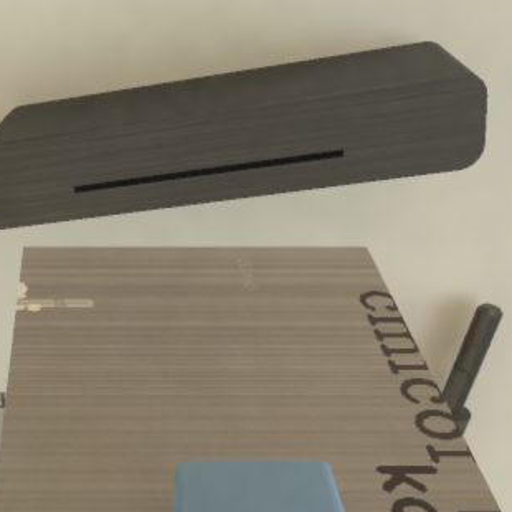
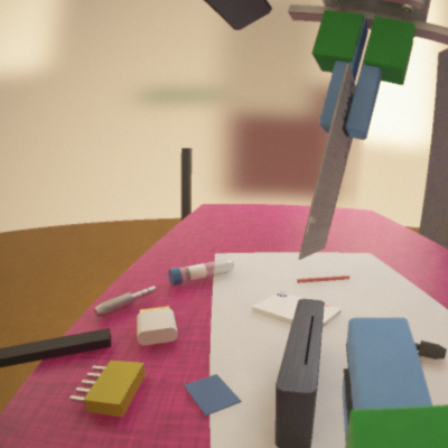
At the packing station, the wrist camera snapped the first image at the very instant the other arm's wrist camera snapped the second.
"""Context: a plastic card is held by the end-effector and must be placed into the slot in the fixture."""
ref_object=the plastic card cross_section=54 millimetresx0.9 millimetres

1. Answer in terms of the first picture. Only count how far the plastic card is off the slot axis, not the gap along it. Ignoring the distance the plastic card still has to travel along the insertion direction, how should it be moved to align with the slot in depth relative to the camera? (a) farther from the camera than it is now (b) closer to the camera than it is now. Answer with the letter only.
a
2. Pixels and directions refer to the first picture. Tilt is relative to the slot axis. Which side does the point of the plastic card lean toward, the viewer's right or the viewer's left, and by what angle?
The viewer's left, 7.9°
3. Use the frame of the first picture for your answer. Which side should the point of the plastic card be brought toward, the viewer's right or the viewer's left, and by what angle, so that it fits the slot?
The viewer's right, 7.9°
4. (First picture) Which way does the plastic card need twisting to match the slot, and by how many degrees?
Counterclockwise, 10.7°
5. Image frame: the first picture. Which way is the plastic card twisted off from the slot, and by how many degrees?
Clockwise, 10.7°
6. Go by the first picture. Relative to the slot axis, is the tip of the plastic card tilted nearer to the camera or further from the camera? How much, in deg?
Nearer, 7.4°
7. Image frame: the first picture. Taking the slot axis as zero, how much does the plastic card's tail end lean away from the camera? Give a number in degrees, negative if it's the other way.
7.4
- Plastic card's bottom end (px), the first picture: (194, 249)
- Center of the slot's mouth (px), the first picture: (204, 172)
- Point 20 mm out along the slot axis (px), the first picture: (202, 203)
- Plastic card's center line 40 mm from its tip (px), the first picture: (225, 407)
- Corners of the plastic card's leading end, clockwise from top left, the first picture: (32, 246), (357, 246), (356, 251), (32, 251)
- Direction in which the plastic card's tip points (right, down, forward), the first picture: [0.00, -0.63, 0.78]
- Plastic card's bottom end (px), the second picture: (313, 253)
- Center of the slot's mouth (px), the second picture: (309, 337)
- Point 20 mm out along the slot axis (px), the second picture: (312, 303)
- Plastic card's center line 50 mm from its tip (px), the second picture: (338, 153)
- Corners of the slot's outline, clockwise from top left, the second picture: (311, 316), (314, 316), (307, 363), (304, 363)
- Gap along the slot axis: 0.047 m
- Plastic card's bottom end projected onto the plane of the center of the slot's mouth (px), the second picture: (307, 337)
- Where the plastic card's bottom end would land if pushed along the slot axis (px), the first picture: (202, 165)
